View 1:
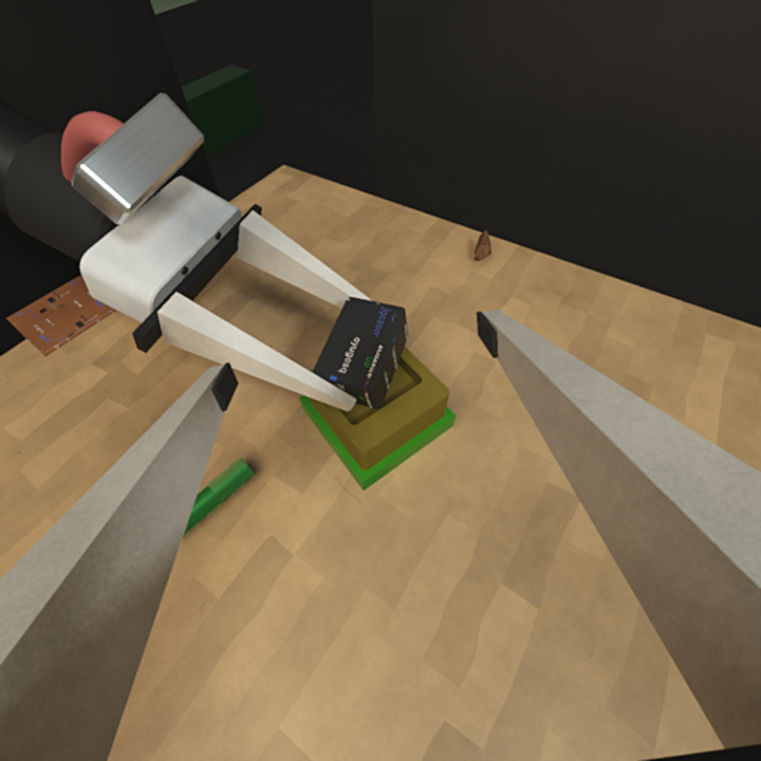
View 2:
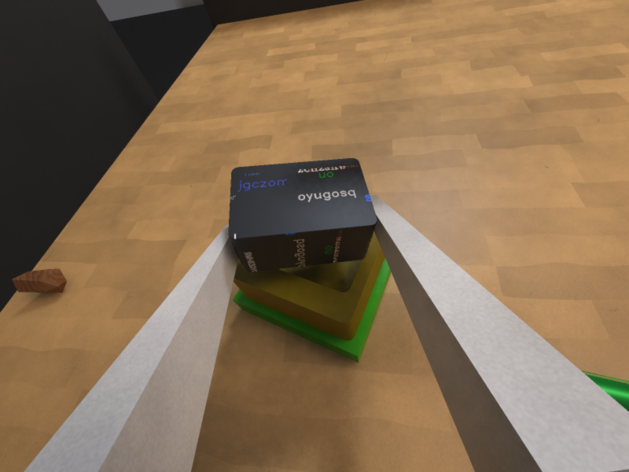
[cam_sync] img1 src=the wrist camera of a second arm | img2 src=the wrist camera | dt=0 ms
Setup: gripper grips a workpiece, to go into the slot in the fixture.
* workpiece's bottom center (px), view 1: [367, 363]
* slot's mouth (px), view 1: [371, 382]
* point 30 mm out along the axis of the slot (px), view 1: [370, 356]
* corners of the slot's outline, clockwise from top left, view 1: [319, 385], [388, 344], [424, 380], [353, 427]
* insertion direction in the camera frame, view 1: [0.03, 0.58, 0.82]
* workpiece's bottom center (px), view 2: [301, 231]
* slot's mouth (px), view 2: [311, 245]
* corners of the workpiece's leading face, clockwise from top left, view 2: [243, 207], [350, 197], [367, 259], [242, 273]
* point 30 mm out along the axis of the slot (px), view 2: [301, 211]
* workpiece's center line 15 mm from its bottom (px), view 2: [300, 213]
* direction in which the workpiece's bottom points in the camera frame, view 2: [-0.01, 0.56, 0.83]
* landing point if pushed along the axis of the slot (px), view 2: [308, 251]
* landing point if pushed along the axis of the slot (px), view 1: [368, 378]

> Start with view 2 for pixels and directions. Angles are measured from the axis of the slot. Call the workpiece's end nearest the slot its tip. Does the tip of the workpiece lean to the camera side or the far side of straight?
It leans to the far side, by 4.8°.

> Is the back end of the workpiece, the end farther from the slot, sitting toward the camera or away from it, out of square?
Toward the camera

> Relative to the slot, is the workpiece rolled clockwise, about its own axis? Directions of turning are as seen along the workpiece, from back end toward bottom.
no

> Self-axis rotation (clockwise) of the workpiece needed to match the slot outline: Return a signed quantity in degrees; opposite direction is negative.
32.9

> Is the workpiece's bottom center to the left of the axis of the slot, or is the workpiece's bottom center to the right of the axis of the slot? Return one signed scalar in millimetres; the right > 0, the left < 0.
-2.8

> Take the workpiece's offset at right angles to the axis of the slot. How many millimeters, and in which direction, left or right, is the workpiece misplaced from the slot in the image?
2.8 mm, left

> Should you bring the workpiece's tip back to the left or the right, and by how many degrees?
The right, 8.8°

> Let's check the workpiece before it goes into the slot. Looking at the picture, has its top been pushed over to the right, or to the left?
Right

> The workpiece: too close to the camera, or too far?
Too close

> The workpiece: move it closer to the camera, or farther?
Farther
